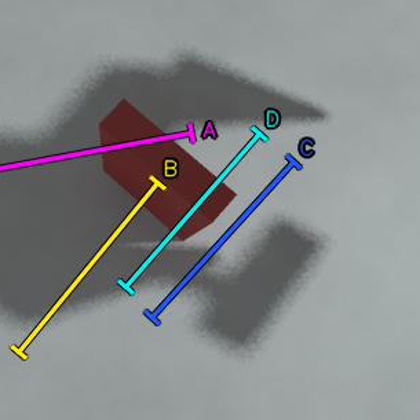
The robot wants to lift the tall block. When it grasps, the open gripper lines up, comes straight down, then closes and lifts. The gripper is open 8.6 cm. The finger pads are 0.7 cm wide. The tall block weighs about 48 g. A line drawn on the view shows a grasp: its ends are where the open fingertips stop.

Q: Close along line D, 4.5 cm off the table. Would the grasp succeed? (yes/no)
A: yes
